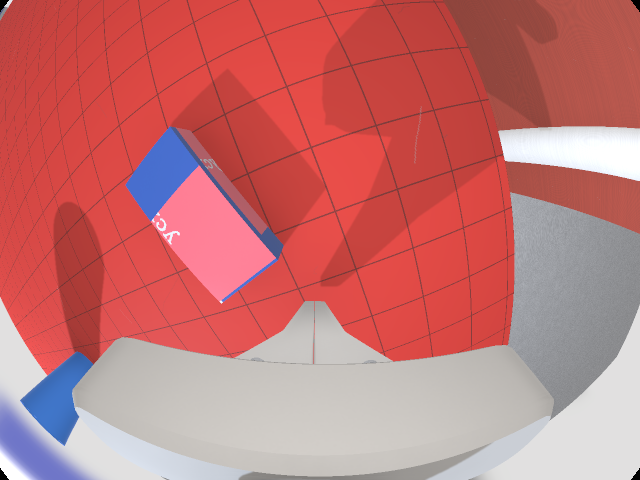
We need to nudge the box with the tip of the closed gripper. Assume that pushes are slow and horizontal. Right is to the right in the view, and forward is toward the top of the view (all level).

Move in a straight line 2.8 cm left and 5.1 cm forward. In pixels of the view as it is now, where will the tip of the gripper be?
(256, 213)

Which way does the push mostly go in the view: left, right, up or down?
up

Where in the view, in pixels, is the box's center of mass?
(200, 214)

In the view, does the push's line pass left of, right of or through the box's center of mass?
Right of it

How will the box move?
It slides, and turns counterclockwise by about 20° (seen from above).
